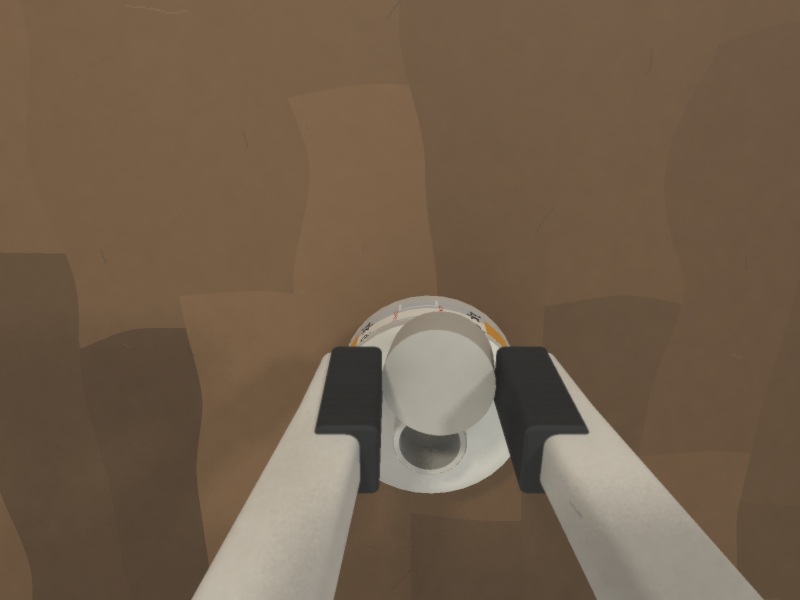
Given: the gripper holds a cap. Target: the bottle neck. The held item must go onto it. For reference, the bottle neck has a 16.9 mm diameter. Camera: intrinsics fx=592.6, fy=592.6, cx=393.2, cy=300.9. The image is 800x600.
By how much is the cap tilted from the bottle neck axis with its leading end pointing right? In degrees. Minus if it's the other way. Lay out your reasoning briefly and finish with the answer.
Leading end at [440, 360]
10 mm back along its center line: [438, 379]
If it were straight, that would be at [442, 382]
The difference has a component of 3.9 px left
At about 5.2 px/mm, that's 3.9 / 5.2 = 0.8 mm
Its rear end leans asin(0.8 / 10) = 5° that way, so its leading end points right
Final answer: 5

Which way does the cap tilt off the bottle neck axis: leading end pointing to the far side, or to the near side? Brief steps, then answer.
If it were straight, the cap would be seen about 25° from end-on
It's seen about 22° from end-on
Its rear end leans 25 - 22 = 3° to the near side, so its leading end points to the far side
Final answer: far side

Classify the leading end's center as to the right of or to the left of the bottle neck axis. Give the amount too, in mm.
3.1 mm right

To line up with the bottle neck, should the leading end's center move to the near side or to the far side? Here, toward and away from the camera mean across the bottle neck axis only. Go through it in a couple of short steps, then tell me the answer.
Leading end at [440, 360], bottle neck at [429, 443]
Gap along the axis ≈ 2.4 mm
Pushed straight on, it lands at [440, 355]
Its miss has a component of 87.6 px to the near side
Scale that way ≈ 4.07 px/mm
Offset = 87.6 / 4.07 = 21.5 mm
Final answer: far side

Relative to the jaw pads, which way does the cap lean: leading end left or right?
right
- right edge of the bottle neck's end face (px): [467, 442]
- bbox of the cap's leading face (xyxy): [389, 311, 493, 407]
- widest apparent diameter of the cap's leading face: 104 px
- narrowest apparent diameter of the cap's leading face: 96 px
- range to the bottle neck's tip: 13.7 cm
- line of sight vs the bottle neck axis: 33 deg
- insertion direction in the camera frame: [0.05, -0.33, 0.94]
